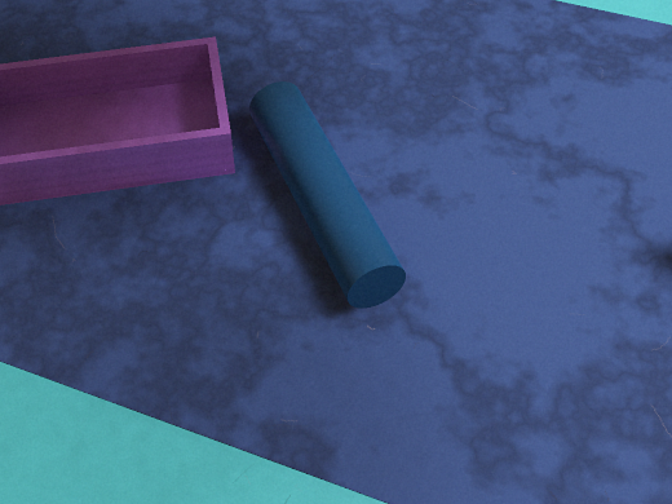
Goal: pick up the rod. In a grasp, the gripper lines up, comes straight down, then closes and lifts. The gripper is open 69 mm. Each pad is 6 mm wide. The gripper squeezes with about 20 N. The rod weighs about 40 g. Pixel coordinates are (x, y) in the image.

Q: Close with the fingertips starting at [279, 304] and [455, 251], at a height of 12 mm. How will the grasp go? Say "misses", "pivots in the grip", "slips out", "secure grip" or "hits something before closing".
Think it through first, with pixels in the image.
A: Way in: clear.
The fingers overlap it by 11 mm from their tips.
Width at the pads: 23 mm
Once gripped, the pads press on it about 5° from head-on.
Weight: about 40 g
Center of mass: [321, 187], 47 mm horizontally from the middle of where it's gripped
The pads can hold that.
Answer: secure grip
